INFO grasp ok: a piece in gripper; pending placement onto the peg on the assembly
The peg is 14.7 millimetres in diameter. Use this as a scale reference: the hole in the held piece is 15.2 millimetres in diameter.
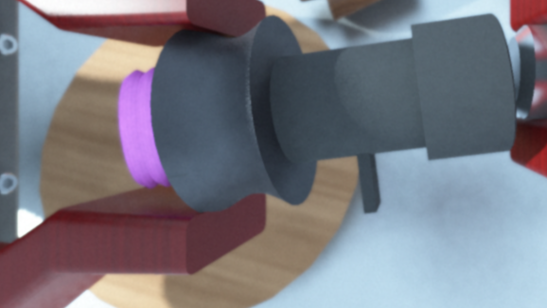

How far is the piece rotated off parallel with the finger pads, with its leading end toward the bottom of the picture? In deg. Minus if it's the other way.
-7
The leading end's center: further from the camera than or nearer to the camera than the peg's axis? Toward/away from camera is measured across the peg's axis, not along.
nearer
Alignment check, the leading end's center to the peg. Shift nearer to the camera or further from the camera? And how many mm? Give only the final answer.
further, 1.6 mm
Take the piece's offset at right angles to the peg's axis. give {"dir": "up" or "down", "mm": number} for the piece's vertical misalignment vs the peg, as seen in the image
{"dir": "down", "mm": 1.6}
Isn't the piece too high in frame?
No
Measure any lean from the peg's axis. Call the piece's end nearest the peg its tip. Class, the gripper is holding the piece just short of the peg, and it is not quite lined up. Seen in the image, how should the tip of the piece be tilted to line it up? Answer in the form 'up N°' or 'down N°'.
down 7°
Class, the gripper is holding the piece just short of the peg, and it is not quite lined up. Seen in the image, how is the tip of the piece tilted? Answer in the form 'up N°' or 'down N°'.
up 7°
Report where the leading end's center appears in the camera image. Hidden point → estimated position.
(499, 82)
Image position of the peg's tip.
(511, 72)
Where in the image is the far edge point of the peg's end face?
(504, 72)
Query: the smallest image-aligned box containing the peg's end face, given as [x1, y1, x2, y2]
[504, 36, 520, 107]
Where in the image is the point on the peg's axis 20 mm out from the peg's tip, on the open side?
(386, 73)
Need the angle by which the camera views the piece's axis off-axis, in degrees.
79°
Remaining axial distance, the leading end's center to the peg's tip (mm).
2.3 mm
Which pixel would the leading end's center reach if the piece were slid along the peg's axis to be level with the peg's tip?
(513, 82)
